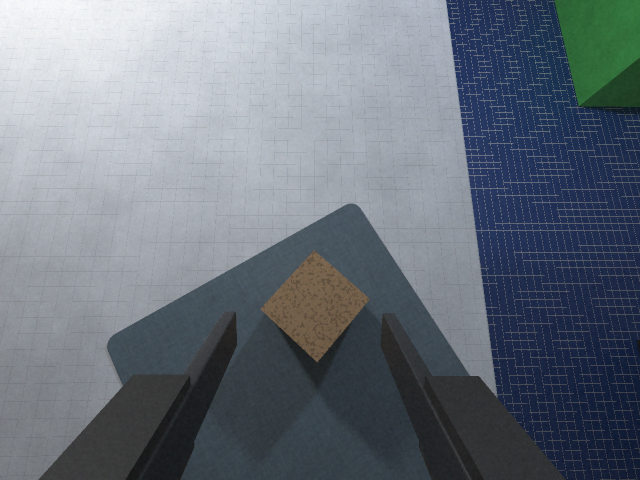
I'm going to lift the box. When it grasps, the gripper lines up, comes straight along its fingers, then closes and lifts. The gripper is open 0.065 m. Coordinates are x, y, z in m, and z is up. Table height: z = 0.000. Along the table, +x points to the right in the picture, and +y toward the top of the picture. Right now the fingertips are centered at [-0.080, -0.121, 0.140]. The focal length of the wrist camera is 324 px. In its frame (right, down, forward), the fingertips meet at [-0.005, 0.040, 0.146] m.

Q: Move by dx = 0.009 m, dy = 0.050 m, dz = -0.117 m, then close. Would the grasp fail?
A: Yes

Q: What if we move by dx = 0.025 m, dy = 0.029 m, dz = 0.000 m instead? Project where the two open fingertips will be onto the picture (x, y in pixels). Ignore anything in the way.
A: [294, 264] and [430, 266]

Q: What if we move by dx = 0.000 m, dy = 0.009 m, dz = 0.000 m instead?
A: [238, 308] and [380, 309]

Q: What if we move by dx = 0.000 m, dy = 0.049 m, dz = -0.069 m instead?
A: [263, 252] and [356, 254]

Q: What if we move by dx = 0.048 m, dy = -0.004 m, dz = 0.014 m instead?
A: [347, 339] and [503, 340]

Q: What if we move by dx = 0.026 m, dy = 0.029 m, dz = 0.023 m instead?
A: [294, 254] and [453, 256]

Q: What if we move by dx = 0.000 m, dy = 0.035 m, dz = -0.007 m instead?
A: [244, 255] and [374, 257]

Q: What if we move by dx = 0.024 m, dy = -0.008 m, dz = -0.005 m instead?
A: [290, 345] and [429, 346]

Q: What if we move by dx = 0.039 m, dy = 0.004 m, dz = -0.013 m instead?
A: [323, 319] and [453, 321]
